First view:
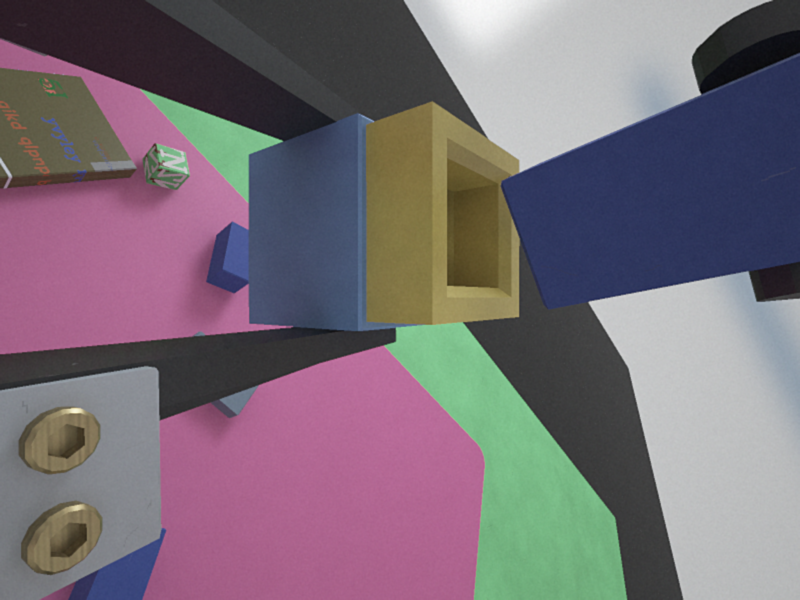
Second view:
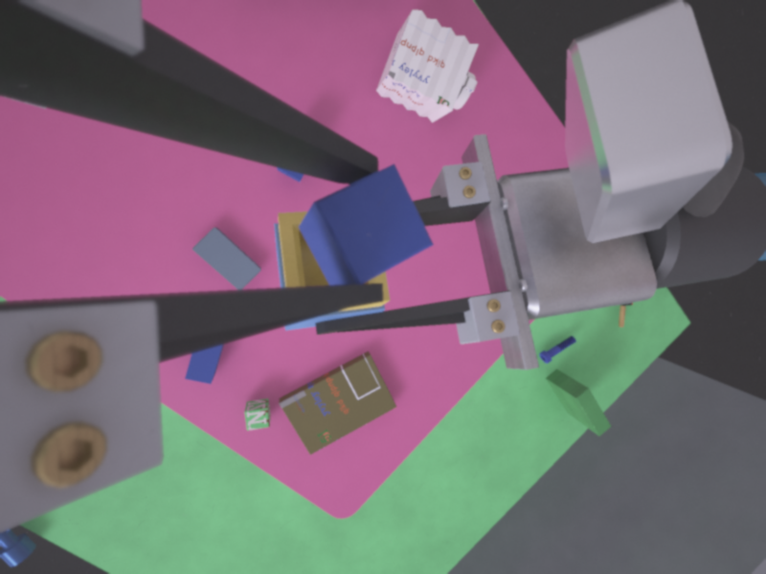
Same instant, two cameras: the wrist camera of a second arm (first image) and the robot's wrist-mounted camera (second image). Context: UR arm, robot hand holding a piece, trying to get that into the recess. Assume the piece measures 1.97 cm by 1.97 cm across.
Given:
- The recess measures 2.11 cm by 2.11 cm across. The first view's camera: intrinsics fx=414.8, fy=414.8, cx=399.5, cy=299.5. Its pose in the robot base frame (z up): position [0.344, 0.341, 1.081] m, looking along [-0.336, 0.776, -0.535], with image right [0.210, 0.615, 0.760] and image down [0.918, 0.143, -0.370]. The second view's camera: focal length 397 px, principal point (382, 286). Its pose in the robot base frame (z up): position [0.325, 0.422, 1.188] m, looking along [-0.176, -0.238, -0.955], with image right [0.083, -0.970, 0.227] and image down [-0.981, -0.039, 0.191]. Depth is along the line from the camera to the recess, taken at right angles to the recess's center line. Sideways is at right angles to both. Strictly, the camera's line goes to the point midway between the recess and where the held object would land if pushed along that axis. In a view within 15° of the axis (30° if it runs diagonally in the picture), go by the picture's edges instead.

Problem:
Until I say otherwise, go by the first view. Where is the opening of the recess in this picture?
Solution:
(483, 228)
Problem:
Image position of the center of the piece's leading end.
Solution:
(539, 231)
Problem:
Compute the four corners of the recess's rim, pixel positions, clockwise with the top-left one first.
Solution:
(453, 153), (507, 182), (507, 287), (453, 285)
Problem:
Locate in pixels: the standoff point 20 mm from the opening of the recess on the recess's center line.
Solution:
(605, 214)
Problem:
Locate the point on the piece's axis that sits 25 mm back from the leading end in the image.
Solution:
(735, 169)
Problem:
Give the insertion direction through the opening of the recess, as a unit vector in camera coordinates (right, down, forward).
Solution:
[-0.79, 0.00, 0.62]
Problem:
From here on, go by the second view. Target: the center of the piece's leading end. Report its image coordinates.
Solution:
(342, 242)
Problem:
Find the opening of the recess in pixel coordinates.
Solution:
(334, 257)
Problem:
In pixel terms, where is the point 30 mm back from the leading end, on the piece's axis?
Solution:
(366, 229)
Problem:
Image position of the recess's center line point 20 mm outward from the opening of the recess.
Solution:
(343, 238)
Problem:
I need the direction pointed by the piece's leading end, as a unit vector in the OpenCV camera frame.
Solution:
[-0.29, -0.01, 0.96]
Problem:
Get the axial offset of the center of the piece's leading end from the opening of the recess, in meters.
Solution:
0.011 m
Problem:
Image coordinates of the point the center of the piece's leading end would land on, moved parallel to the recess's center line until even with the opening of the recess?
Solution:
(338, 251)
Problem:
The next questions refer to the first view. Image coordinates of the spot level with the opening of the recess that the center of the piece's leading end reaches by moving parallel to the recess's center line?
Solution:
(479, 237)
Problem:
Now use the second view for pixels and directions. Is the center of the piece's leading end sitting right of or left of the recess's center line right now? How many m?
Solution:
0.000 m
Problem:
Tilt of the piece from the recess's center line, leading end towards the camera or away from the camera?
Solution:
away
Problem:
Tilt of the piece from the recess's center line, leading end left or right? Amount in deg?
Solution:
left, 7°
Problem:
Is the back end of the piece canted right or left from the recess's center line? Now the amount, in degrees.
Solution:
right, 7°
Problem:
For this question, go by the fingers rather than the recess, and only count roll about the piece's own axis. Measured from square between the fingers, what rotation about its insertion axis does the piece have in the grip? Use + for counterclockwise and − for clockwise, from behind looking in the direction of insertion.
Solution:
26°
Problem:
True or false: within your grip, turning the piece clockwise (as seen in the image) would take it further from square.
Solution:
False
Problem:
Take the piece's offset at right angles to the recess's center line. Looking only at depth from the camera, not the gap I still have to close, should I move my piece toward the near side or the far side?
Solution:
Toward the near side.
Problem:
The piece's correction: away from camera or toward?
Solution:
Toward the camera.
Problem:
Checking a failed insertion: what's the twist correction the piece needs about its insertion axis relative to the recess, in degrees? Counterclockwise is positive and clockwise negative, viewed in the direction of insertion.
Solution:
-22°
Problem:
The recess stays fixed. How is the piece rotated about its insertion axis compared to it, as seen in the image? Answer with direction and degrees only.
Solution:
counterclockwise 22 degrees
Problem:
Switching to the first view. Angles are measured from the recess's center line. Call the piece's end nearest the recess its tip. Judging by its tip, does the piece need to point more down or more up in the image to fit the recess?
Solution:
up
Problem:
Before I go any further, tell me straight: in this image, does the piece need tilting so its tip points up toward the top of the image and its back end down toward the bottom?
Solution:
Yes
